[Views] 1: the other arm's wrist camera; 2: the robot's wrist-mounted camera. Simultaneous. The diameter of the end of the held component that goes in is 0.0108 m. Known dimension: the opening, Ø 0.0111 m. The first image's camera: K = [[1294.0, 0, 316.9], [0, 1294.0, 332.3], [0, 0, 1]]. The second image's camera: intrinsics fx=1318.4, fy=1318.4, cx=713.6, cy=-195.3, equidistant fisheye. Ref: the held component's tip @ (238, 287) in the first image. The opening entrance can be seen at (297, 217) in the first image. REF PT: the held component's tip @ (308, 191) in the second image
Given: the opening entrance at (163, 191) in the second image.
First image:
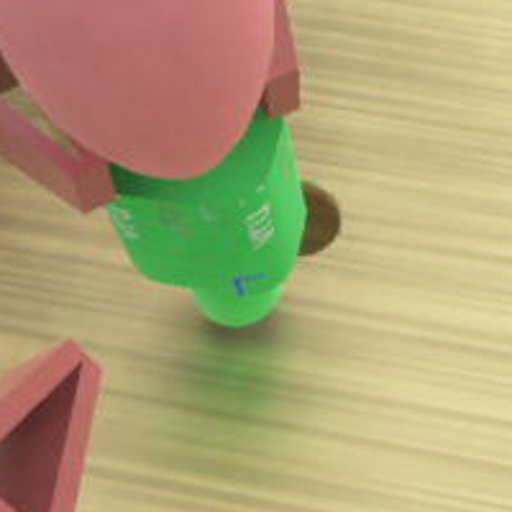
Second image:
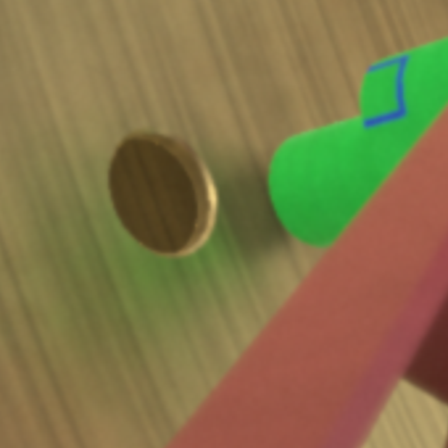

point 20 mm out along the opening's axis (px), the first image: (292, 125)
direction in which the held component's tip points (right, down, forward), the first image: [0.10, 0.39, 0.91]
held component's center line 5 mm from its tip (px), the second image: (347, 181)
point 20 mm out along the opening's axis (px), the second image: (306, 132)
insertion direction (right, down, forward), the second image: [-0.82, 0.42, 0.39]
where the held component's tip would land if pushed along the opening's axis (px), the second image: (282, 201)
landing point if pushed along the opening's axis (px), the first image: (240, 302)
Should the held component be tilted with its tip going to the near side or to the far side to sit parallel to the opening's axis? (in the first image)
near side
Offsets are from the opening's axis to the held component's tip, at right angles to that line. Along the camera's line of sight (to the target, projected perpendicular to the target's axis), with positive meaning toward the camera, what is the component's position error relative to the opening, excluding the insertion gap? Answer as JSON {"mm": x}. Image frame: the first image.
{"mm": 11.5}
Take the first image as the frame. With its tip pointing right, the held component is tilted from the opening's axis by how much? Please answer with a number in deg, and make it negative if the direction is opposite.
5
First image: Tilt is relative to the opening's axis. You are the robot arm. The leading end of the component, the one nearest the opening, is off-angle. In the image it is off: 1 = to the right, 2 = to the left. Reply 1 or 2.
1
